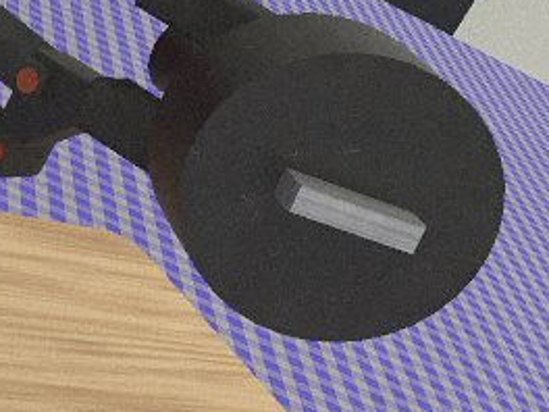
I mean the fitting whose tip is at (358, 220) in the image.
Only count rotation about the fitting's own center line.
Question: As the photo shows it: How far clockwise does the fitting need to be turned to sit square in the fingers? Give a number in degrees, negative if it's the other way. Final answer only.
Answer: 5.7
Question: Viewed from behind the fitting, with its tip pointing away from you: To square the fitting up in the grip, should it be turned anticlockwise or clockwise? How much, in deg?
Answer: Anticlockwise, 5.7°
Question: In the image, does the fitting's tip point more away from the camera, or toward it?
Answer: Toward
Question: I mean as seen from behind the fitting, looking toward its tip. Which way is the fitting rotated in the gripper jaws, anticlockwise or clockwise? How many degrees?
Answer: Clockwise, 5.7°
